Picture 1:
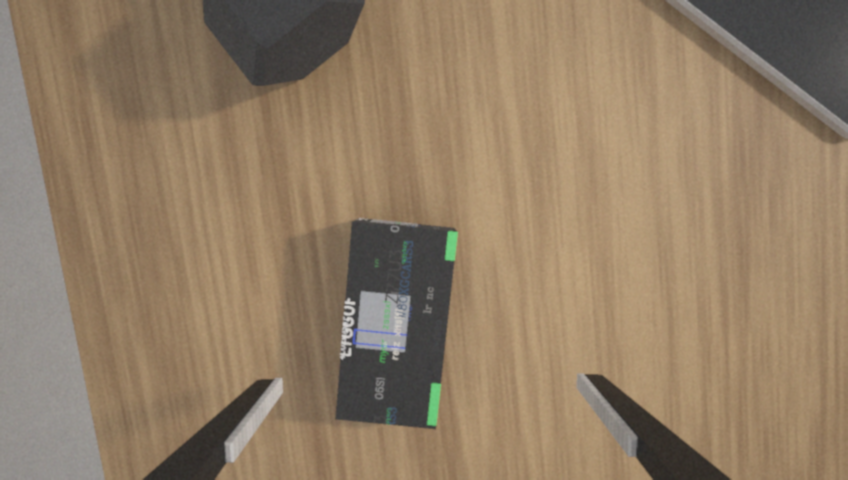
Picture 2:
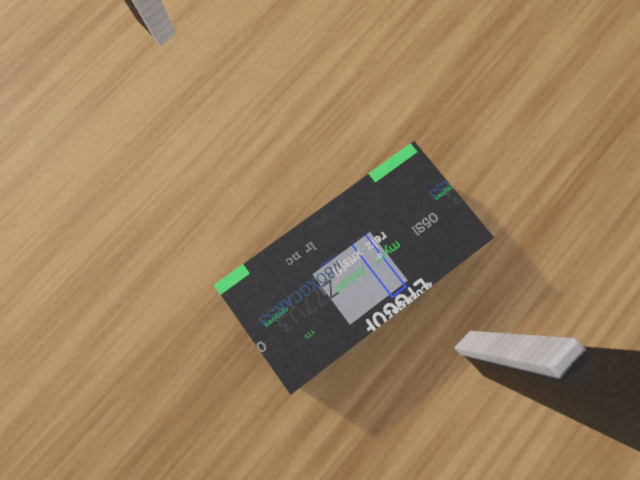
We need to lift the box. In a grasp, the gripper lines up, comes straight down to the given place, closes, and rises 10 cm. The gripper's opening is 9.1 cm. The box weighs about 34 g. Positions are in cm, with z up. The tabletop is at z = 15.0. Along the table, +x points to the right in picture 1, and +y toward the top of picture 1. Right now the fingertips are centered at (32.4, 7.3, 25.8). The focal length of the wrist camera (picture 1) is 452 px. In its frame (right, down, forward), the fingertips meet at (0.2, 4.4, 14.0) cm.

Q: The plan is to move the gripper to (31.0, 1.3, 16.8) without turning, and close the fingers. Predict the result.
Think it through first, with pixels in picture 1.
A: Open fingertips: (314, 419) and (488, 417)
Their height above the table: 1.8 cm
Way in: clear.
The fingers overlap it by 0.8 cm from their tips.
They meet a corner or a slope.
That's too steep for friction to hold.
Answer: It slips out as the fingers close.
